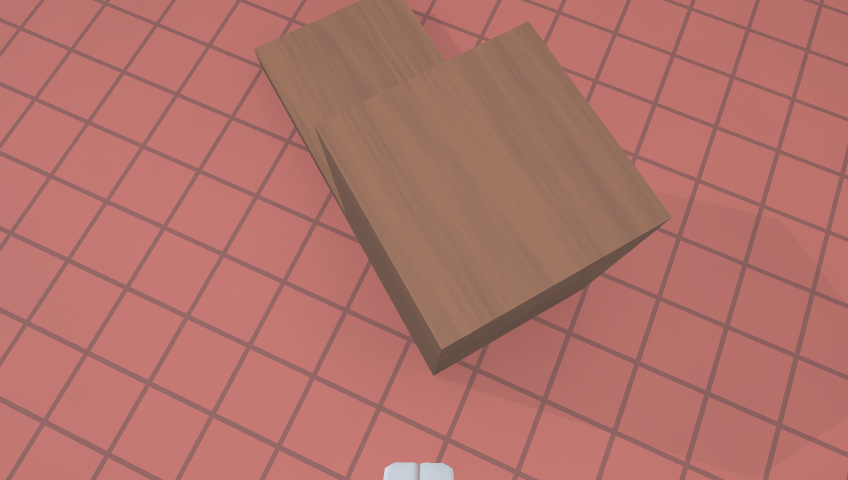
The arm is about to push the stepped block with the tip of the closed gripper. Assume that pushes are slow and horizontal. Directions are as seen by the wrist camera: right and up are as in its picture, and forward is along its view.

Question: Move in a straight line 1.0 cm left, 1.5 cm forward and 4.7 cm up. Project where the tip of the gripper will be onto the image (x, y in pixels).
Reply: (374, 240)

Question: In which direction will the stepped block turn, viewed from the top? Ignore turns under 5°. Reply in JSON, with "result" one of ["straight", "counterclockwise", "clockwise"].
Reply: {"result": "straight"}

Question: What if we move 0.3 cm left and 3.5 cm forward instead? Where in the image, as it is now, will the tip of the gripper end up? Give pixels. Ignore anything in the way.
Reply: (407, 419)
